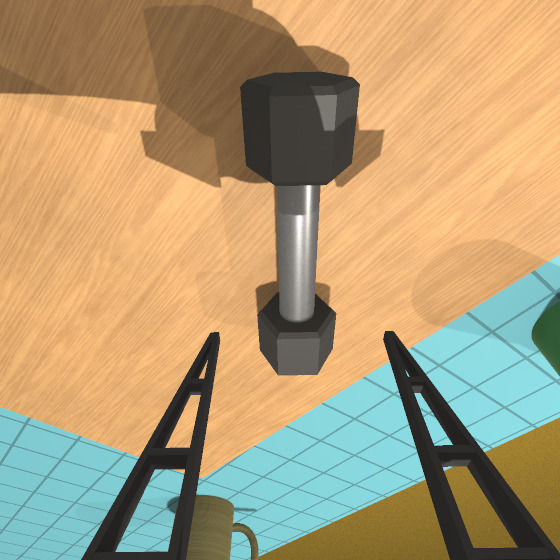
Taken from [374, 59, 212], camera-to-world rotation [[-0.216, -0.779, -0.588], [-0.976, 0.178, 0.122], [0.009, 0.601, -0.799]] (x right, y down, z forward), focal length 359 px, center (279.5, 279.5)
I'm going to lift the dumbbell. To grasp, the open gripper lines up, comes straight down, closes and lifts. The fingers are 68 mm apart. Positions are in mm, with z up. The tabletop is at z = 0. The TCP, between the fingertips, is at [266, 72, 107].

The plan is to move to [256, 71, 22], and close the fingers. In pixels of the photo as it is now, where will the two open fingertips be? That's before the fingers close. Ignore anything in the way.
[243, 247] and [353, 246]

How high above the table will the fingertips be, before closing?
22 mm

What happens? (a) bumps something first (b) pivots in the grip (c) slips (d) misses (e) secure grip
e

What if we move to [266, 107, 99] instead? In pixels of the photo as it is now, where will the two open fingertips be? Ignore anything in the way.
[147, 335] and [300, 334]

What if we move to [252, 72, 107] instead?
[230, 359] and [385, 358]

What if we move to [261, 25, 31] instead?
[317, 233] and [435, 233]

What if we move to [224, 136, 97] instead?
[132, 396] and [261, 395]

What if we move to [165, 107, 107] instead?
[217, 463] and [332, 462]

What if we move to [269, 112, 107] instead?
[127, 346] and [288, 345]

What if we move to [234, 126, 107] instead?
[134, 400] and [274, 398]

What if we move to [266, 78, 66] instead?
[219, 279] and [353, 278]
